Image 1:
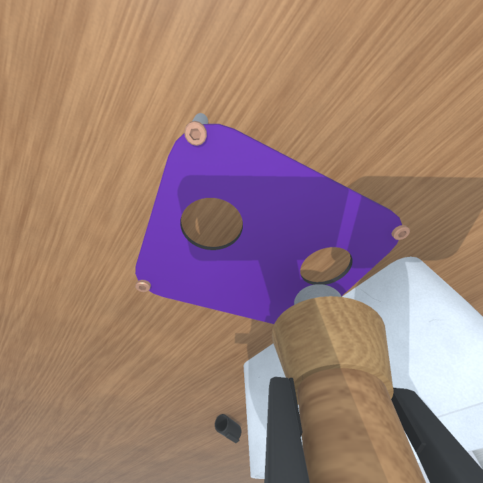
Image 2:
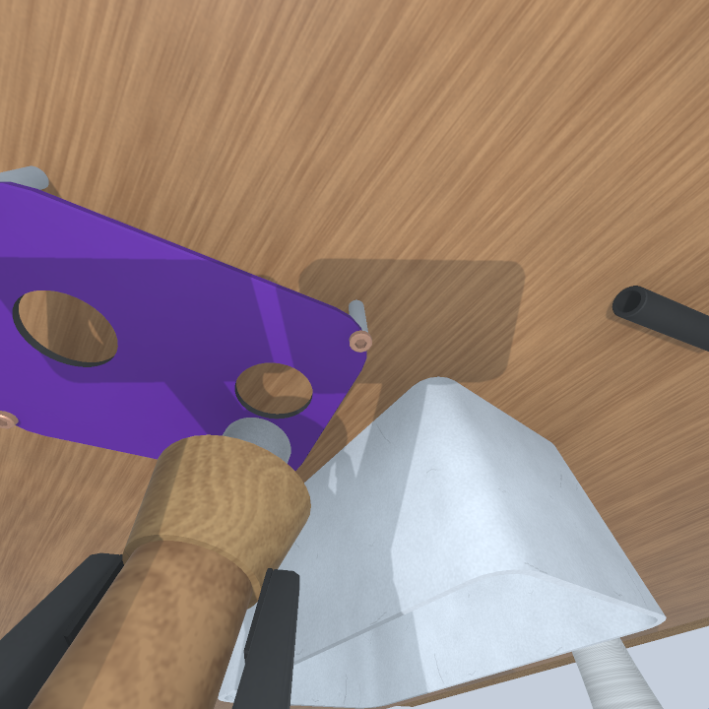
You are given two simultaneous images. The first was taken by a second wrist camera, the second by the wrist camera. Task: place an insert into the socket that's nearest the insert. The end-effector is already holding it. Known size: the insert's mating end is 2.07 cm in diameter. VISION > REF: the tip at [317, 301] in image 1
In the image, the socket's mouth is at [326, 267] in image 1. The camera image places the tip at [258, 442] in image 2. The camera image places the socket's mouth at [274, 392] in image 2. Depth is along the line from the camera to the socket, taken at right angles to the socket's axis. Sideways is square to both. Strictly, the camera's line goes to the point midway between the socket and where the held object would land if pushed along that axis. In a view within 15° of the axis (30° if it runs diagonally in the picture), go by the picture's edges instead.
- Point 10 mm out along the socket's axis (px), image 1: [334, 284]
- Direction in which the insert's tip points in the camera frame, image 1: [0.11, -0.49, 0.87]
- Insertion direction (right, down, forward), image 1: [-0.06, -0.60, 0.80]
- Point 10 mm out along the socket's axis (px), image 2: [269, 416]
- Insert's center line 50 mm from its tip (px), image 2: [158, 645]
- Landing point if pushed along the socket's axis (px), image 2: [263, 418]
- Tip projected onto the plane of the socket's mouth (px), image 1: [310, 284]
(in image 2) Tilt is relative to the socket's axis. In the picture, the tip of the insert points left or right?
right
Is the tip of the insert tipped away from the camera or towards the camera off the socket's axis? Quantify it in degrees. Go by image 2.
Away, 4.7 degrees
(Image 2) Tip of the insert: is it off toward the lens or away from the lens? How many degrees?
Away from the lens, 4.7°
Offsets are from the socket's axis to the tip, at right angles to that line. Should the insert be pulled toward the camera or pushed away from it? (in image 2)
pulled
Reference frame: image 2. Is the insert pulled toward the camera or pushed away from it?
pushed
